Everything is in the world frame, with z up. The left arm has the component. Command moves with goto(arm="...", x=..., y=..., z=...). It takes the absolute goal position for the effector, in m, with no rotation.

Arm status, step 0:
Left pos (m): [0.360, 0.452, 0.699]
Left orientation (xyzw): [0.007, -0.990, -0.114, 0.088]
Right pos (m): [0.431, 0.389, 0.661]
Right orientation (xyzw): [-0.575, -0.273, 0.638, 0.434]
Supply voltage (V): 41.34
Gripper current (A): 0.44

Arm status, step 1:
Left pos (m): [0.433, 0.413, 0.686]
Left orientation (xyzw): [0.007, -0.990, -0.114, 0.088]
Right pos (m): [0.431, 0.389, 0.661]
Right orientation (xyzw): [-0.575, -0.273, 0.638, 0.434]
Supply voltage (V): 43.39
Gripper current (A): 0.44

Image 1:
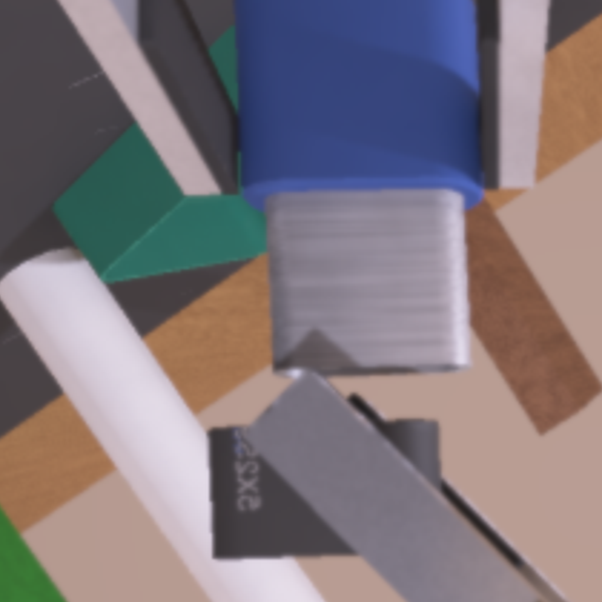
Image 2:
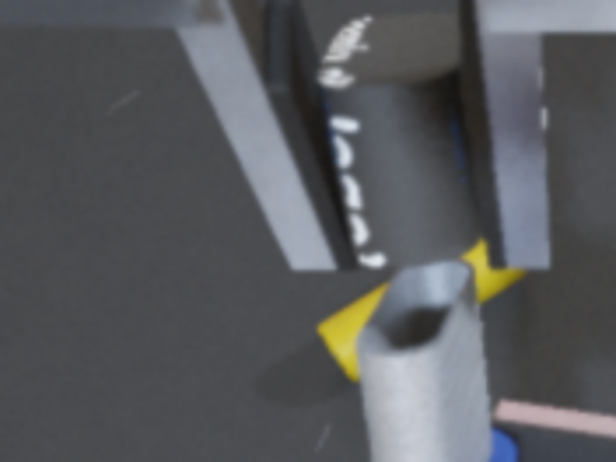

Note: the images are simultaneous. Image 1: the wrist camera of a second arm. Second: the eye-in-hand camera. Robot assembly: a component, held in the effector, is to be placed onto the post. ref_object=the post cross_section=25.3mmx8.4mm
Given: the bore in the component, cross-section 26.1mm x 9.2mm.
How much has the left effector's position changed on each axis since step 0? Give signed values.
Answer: [0.073, -0.039, -0.013]

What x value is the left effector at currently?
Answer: 0.433
